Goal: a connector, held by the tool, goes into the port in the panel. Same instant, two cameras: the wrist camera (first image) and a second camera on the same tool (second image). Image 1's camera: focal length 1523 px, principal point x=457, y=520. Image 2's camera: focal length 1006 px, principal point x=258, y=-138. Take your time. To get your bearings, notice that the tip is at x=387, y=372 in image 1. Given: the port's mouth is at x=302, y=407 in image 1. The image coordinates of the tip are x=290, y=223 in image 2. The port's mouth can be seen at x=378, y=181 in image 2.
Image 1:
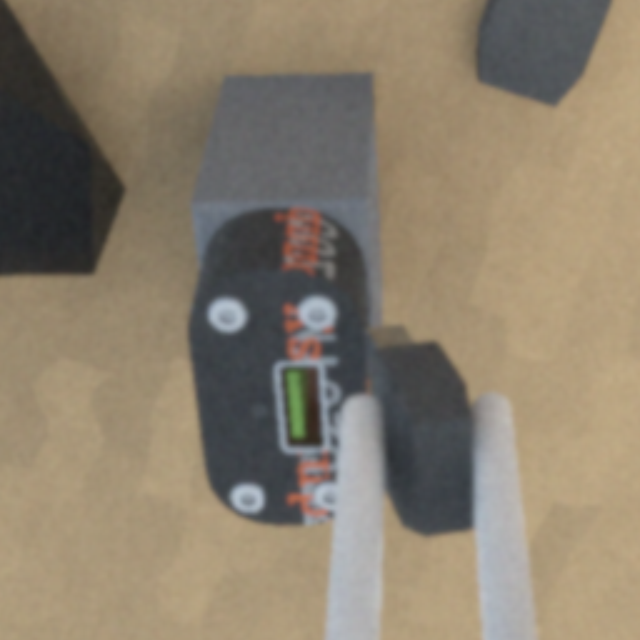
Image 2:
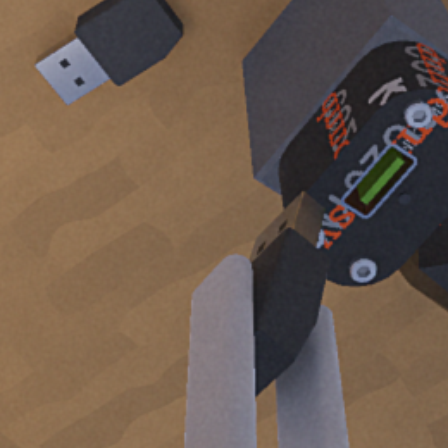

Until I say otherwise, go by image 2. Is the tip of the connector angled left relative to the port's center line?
no
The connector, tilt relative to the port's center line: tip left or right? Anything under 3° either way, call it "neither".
right
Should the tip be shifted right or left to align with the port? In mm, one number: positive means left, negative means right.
-14.9
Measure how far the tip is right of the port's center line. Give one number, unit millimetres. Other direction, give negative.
-14.9
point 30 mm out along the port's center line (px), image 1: x=287, y=552
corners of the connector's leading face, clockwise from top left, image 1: x=365, y=327, x=403, y=323, x=407, y=416, x=371, y=421
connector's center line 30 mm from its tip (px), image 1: x=445, y=477
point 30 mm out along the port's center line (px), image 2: x=419, y=313
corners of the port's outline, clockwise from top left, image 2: x=391, y=145, x=415, y=161, x=366, y=216, x=342, y=201
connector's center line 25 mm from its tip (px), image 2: x=256, y=341
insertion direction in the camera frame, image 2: [-0.06, -0.28, 0.96]
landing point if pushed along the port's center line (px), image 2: x=285, y=190
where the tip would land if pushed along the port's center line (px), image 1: x=387, y=337
